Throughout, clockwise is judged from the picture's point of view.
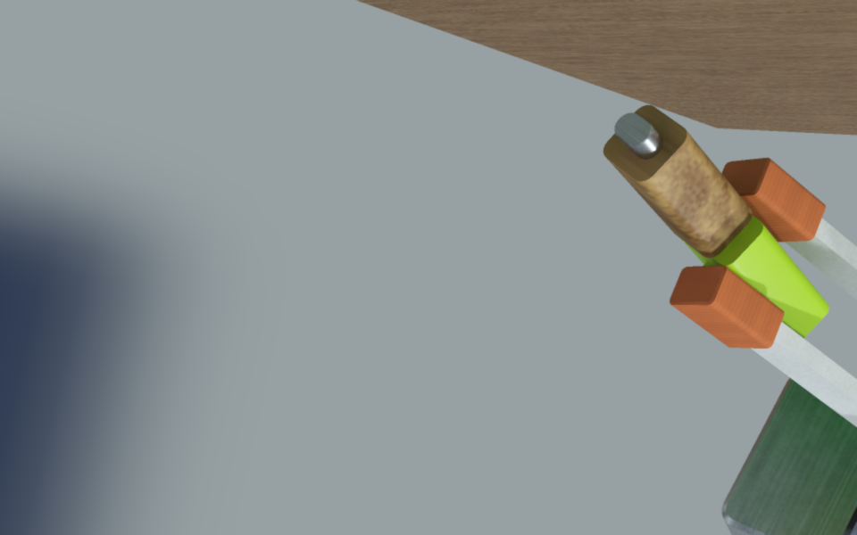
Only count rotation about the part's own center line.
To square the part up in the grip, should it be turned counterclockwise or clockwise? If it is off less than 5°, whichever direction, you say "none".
Counterclockwise

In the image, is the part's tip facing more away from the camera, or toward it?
Toward
